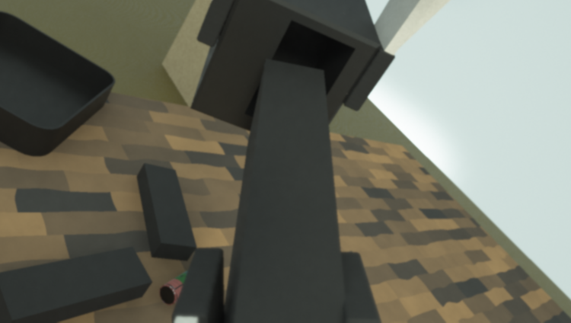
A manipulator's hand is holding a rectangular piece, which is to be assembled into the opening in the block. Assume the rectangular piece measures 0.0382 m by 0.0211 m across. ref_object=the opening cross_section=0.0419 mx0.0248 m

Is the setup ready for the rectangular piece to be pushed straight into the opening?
No. Twist the rectangular piece 13° clockwise, as seen from its tail end. Shift the rectangular piece 5 mm to the right and 11 mm toward the viewer. Then guide it straight in.

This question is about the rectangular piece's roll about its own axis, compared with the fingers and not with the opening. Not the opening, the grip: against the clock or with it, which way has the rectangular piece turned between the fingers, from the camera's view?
with

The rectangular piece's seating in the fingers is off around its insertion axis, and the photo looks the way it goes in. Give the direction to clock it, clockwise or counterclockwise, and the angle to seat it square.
counterclockwise, 11°

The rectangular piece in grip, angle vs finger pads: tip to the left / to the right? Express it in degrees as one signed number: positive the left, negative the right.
-1

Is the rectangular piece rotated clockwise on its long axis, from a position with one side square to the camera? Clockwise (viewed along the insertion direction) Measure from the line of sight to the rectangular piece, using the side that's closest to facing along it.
yes
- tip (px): (283, 108)
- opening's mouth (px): (296, 82)
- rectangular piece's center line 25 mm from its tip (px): (281, 148)
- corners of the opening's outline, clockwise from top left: (291, 19), (355, 48), (301, 136), (244, 113)
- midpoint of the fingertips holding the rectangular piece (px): (276, 295)
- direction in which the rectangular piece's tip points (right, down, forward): [0.06, -0.59, 0.80]
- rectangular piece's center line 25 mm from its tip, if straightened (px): (282, 148)
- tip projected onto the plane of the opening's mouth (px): (283, 107)
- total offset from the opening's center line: 12 mm
